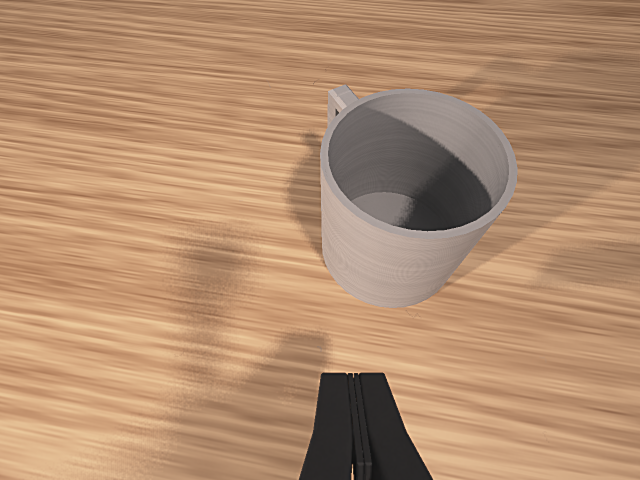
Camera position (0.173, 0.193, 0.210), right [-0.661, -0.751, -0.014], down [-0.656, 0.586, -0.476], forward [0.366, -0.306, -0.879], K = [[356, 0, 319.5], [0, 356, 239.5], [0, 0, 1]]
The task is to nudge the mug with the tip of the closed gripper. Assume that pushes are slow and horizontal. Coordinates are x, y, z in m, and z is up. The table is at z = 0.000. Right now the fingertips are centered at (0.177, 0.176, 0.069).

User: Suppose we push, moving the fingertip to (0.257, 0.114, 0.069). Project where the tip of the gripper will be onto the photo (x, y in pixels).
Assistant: (330, 172)

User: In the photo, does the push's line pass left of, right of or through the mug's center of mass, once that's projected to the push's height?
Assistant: Left of it

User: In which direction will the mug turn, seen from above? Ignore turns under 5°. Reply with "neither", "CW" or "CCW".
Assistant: CW

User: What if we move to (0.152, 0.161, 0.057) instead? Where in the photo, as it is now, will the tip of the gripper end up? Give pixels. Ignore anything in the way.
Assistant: (423, 416)

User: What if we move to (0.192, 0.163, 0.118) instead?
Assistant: (359, 291)

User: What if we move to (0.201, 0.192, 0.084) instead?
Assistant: (272, 360)

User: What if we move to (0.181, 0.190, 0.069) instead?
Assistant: (316, 407)

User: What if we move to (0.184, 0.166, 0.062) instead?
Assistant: (356, 359)

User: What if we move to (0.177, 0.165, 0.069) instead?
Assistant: (374, 368)

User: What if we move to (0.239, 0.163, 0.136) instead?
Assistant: (244, 144)

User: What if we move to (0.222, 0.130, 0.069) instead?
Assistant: (356, 236)
